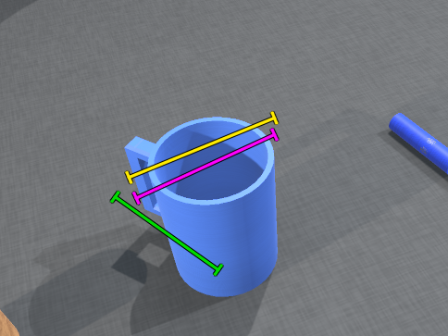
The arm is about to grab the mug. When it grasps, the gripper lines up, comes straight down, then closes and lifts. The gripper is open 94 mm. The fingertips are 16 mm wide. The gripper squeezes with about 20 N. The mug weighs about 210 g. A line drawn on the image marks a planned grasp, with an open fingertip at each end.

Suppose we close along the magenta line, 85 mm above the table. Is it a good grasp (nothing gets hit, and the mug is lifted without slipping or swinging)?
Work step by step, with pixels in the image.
Open fingertips: [136, 198] and [274, 134]
Way in: clear.
The fingers overlap it by 9 mm from their tips.
Width at the pads: 72 mm
Once gripped, the pads press on it head-on.
Weight: about 210 g
Center of mass: [212, 213], 3 mm horizontally from the middle of where it's gripped
The pads can hold that.
Answer: Yes.
